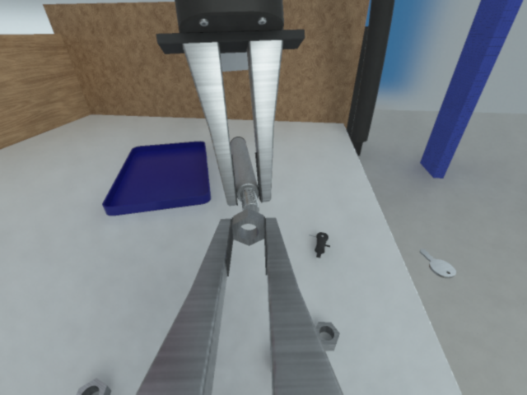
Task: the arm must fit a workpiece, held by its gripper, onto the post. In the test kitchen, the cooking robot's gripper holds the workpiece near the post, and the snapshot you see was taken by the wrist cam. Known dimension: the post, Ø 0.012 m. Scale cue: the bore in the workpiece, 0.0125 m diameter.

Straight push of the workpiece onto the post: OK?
No. Swing the workpiece's tail end 7 deg right and 3 deg farther from the camera, pivoting on its leading end. Move the workpiece 3.0 mm right. Then push it straight on.
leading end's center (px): [248, 222]
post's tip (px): [251, 210]
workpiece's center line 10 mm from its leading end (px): [248, 231]
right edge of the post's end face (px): [259, 208]
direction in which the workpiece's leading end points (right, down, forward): [-0.02, -0.51, 0.86]
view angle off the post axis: 36 deg
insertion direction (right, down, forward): [-0.16, -0.54, 0.83]
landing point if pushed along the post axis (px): [246, 210]
